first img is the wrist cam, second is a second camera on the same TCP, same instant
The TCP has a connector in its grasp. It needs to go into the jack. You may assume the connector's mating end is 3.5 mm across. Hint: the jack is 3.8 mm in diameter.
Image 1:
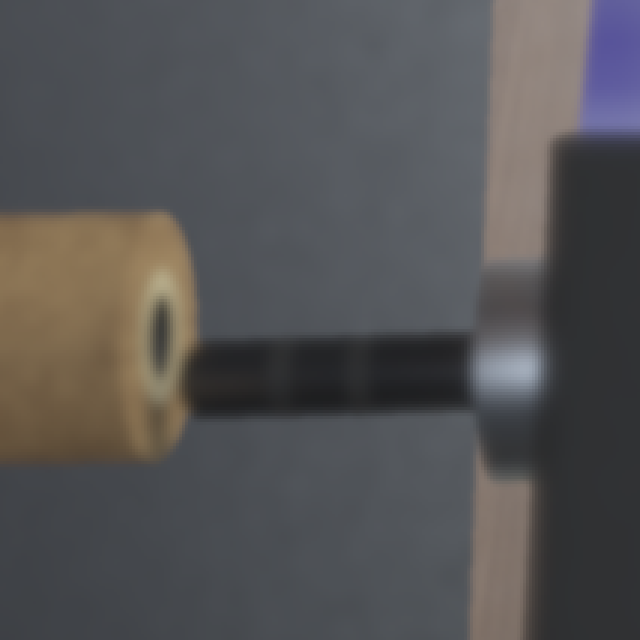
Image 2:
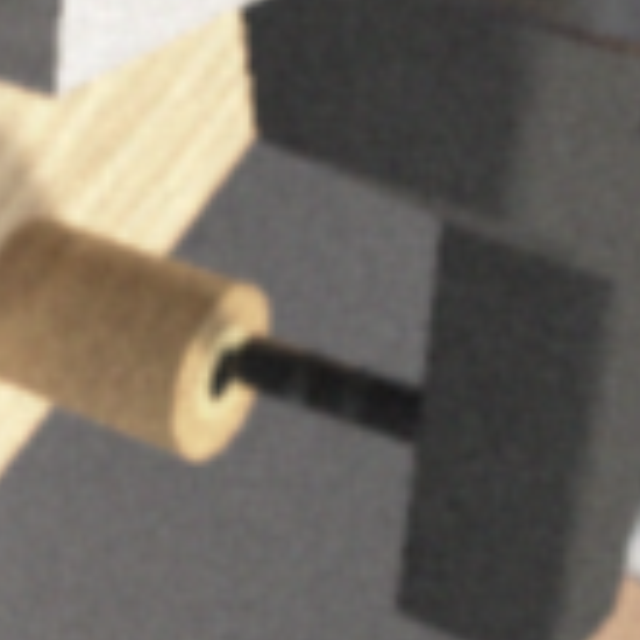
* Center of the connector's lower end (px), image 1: (188, 380)
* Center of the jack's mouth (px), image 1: (160, 336)
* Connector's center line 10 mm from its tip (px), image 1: (407, 373)
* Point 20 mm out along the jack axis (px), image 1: (602, 329)
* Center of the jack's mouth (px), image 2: (222, 373)
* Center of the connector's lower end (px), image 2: (239, 356)
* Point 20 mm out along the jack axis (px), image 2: (515, 485)
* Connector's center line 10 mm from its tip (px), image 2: (389, 407)
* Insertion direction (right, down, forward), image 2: [-0.76, -0.36, 0.54]
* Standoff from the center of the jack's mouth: 1.4 mm
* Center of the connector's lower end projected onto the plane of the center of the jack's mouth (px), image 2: (220, 349)
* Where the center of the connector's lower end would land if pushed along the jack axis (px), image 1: (157, 380)
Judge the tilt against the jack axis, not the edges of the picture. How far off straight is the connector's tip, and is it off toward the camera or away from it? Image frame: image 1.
3°, away from the camera
